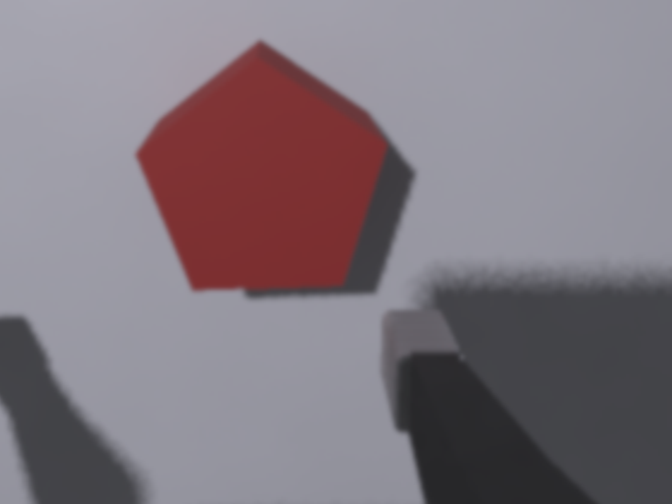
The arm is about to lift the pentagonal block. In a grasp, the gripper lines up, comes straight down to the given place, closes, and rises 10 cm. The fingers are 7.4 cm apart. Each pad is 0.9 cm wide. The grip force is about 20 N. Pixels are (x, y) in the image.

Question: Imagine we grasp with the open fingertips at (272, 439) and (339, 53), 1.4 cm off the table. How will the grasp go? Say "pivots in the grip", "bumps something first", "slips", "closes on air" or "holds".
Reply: holds
